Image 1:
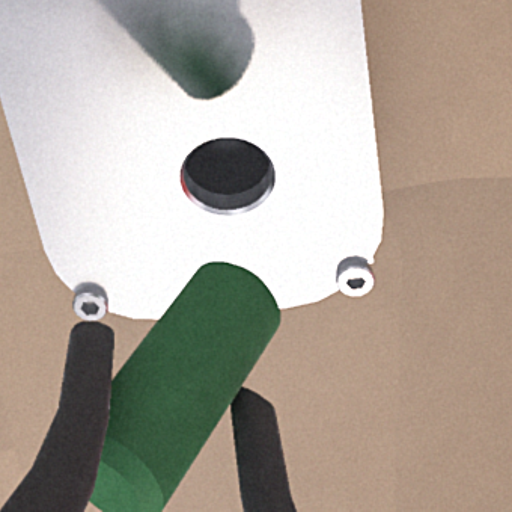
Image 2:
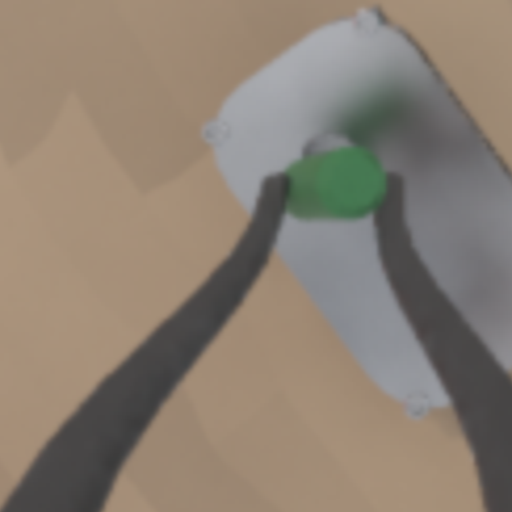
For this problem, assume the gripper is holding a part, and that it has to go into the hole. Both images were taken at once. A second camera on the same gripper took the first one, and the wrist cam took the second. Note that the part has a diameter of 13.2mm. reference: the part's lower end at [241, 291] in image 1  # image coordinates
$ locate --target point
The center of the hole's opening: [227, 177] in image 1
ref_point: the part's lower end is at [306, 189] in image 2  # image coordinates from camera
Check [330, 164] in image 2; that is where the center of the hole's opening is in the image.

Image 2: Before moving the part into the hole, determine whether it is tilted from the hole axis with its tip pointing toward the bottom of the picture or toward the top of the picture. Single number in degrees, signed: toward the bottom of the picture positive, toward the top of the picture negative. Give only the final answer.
15
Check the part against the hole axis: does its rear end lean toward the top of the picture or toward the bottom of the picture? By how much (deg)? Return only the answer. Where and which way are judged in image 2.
up, 15 deg
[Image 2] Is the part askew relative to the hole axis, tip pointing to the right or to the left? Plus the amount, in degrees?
left, 23 deg
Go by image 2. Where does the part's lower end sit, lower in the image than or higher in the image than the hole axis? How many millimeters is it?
0 mm
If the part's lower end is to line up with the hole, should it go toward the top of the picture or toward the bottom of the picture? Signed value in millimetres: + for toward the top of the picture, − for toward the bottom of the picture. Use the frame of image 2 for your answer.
0
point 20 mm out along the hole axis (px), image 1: [230, 259]
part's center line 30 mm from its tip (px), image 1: [128, 453]
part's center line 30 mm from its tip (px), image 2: [346, 183]
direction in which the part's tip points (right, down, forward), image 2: [-0.32, 0.18, 0.93]
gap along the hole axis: 26 mm
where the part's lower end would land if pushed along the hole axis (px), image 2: [322, 163]
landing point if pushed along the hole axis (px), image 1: [236, 182]
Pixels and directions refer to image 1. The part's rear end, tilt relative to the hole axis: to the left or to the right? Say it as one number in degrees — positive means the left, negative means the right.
28
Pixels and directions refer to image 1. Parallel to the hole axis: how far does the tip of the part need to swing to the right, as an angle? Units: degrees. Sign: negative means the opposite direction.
-28
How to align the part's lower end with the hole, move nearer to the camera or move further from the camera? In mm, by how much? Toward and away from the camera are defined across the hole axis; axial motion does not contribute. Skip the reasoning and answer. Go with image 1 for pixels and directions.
nearer, 1 mm
